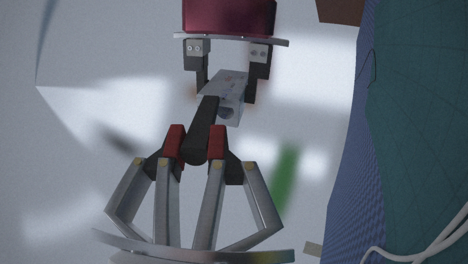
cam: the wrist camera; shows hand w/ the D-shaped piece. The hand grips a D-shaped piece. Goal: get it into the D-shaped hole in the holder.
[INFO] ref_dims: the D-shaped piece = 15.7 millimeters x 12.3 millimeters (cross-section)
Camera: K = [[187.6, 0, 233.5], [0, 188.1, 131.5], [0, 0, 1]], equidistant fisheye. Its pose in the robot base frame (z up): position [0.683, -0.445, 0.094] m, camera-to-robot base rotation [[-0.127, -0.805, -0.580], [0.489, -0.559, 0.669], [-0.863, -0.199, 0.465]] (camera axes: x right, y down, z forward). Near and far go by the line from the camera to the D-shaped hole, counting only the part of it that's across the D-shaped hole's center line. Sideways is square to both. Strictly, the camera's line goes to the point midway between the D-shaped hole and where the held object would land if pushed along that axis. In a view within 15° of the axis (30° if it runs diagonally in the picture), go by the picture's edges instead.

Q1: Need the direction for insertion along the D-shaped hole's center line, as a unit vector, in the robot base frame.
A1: [0.00, 0.96, 0.29]
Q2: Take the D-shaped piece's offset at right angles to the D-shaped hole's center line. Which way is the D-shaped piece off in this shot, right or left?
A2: It's off to the left.
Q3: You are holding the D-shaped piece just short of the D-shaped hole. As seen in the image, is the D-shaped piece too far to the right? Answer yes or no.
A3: No
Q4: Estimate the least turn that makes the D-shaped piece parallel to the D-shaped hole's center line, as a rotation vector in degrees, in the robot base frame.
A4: [-13, 2, -5]
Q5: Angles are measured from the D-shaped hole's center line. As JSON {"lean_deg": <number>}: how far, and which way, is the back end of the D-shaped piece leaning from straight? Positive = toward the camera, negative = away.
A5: {"lean_deg": 12}
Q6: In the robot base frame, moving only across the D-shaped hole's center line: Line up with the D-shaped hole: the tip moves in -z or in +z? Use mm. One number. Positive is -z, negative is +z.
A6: 9.7
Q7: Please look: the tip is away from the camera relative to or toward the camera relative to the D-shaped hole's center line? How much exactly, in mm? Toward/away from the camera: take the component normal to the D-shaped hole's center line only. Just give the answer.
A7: 5.1 mm toward
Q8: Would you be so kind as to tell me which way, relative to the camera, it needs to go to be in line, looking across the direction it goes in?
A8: Away from the camera
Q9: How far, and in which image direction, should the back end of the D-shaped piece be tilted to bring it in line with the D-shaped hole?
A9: 7° to the left
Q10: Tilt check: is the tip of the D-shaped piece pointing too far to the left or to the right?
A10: left
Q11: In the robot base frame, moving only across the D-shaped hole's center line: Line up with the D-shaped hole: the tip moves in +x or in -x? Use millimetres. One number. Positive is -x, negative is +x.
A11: 13.8
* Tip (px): [211, 100]
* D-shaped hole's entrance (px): [225, 111]
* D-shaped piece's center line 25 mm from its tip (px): [207, 111]
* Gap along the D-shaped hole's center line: 2.9 mm
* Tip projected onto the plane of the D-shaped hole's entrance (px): [212, 98]
